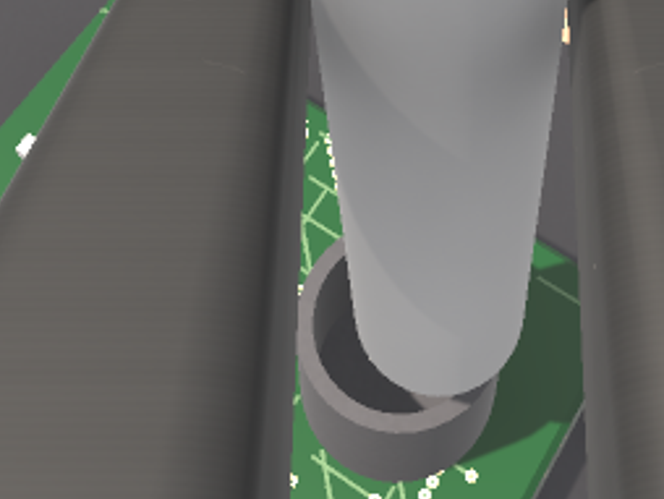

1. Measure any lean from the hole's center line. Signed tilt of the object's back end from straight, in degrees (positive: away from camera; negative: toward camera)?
-4°

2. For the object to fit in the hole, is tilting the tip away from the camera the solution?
No

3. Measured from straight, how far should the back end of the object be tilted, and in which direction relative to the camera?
4°, away from the camera

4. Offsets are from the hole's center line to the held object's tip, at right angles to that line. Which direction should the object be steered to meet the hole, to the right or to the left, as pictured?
It should be steered to the left.

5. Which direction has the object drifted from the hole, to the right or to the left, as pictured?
It has drifted to the right.

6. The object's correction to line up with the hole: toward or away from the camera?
Away

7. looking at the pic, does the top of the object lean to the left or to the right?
left

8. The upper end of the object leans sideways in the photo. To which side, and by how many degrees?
Left, 2°
